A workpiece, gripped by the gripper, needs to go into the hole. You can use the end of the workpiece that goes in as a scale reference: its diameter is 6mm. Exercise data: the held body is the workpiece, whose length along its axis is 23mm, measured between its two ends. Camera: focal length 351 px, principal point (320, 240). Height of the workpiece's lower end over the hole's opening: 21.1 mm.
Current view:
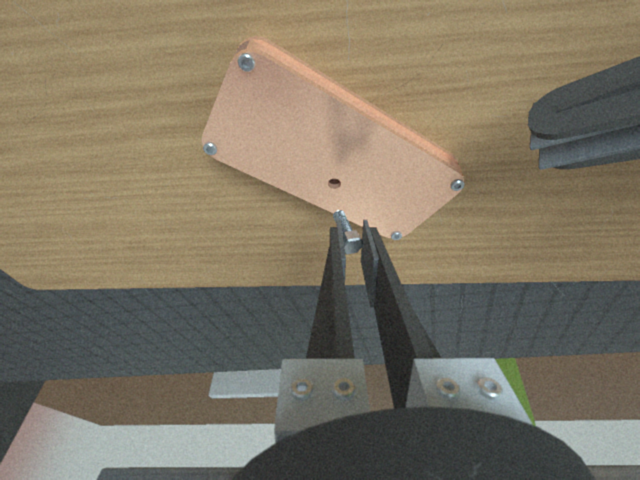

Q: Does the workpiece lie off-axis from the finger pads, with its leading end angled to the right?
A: No

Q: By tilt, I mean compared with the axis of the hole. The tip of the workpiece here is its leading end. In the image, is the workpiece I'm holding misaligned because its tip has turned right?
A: No

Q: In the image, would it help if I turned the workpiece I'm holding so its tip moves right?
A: Yes

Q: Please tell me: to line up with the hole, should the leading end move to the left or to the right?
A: Left

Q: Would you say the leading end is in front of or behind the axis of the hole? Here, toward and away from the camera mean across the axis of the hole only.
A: Behind

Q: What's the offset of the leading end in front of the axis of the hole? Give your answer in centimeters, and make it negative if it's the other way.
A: -0.11
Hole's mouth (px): (334, 183)
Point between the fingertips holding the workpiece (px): (350, 241)
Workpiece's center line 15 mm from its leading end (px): (347, 235)
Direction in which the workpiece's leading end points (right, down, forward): [-0.25, -0.68, 0.69]
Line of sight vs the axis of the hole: 41°
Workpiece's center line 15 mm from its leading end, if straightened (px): (338, 238)
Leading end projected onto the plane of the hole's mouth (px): (339, 185)
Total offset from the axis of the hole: 0.27 cm
